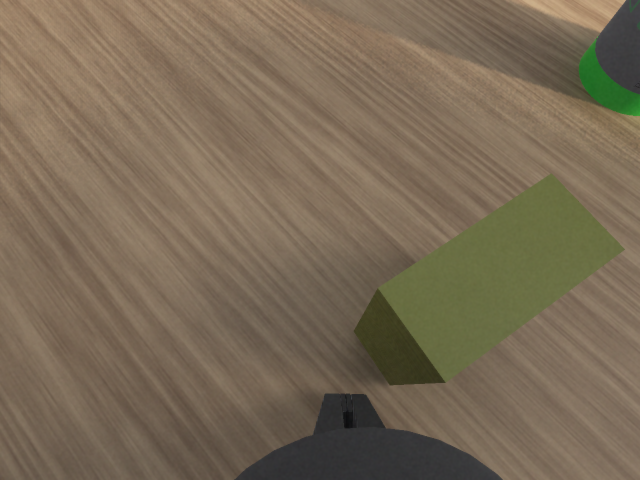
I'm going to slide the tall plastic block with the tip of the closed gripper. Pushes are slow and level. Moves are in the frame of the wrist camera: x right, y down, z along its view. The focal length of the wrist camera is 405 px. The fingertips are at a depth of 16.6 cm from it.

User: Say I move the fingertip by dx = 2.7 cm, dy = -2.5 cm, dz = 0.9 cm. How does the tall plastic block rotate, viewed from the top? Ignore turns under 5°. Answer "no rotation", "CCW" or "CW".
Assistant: no rotation

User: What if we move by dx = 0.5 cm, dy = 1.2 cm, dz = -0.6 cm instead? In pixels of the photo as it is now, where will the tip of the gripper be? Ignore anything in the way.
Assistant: [359, 445]
